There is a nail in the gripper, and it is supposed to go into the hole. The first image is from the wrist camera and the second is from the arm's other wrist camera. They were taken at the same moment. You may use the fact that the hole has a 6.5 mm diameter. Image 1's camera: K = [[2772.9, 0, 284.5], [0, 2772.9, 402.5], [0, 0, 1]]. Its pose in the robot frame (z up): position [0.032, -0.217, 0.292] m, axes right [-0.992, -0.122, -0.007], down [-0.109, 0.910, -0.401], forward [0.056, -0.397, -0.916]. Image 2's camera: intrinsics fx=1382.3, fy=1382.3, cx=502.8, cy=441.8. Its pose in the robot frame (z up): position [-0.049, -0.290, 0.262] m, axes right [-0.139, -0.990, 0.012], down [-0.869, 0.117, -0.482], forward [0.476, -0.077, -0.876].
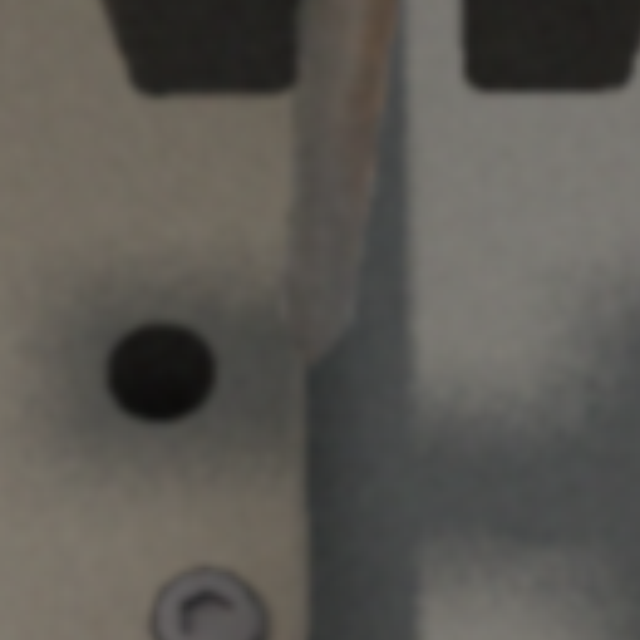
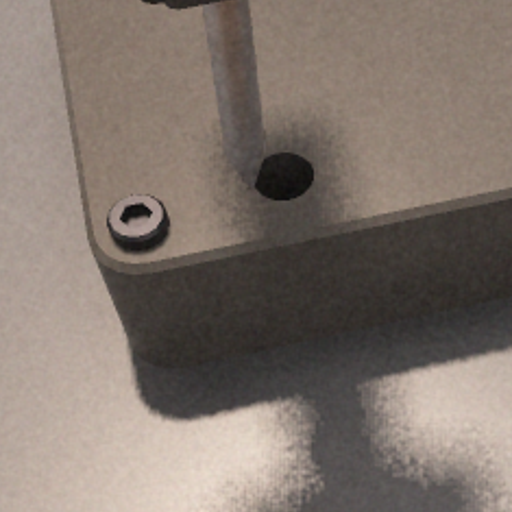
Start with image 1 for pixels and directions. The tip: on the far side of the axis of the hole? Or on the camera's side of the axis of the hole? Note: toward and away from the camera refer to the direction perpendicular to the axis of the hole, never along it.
camera's side
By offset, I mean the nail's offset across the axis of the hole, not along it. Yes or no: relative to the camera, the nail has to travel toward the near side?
No
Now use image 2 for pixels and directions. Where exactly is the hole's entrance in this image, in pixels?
(283, 176)
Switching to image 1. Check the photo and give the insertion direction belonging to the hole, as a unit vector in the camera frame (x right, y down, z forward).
[0.01, 0.40, 0.92]
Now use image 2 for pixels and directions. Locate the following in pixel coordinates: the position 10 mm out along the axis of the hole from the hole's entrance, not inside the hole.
(270, 110)
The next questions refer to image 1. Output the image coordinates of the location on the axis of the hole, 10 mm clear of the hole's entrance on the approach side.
(152, 296)
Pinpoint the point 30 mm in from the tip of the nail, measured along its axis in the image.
(348, 43)
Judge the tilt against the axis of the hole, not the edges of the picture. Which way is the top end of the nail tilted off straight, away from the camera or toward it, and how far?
Away from the camera, 3 degrees
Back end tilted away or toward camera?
away
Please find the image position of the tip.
(310, 360)
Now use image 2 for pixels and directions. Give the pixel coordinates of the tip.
(250, 187)
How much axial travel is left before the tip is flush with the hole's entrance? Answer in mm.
9 mm
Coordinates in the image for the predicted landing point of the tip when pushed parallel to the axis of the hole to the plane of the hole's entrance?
(264, 246)
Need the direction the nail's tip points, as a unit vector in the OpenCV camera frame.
[-0.08, 0.45, 0.89]
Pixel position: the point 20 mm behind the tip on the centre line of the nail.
(230, 40)
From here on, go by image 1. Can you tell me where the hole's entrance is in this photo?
(160, 372)
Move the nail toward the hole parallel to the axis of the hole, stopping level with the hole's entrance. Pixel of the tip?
(310, 429)
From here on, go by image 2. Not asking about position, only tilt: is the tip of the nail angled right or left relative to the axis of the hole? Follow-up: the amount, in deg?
left, 3°
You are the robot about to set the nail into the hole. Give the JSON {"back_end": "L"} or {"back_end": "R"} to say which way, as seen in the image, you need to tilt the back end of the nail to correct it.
{"back_end": "L"}
